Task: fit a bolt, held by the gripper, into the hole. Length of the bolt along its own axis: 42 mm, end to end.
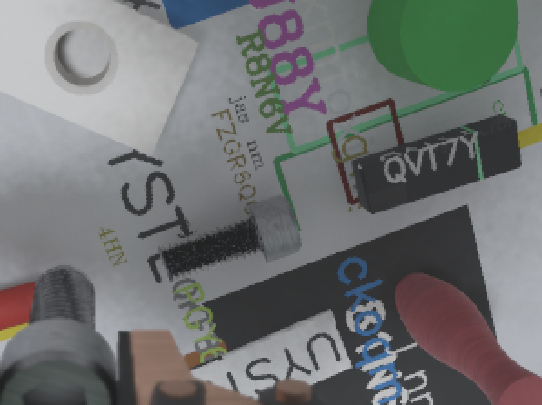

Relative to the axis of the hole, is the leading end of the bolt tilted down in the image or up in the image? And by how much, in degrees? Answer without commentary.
Up, 4°
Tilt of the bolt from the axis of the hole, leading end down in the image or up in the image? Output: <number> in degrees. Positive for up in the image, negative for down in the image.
4
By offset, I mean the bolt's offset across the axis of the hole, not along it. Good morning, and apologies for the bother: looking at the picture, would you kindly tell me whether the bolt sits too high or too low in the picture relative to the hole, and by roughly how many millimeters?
Too low, by 39 mm
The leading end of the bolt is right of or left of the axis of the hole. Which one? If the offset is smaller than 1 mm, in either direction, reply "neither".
Left
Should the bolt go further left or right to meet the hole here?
right
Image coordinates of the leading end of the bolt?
(64, 292)
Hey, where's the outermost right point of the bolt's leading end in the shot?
(94, 290)
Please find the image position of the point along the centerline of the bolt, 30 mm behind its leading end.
(58, 368)
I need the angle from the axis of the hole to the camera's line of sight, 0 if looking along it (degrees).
5°
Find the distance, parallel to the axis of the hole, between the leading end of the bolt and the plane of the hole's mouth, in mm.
Hard to tell from nearly end-on: about 43 to 65 mm. A look from the side would settle it.
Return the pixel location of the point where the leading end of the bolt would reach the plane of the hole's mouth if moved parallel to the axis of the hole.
(72, 217)
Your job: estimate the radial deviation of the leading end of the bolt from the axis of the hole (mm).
40 mm
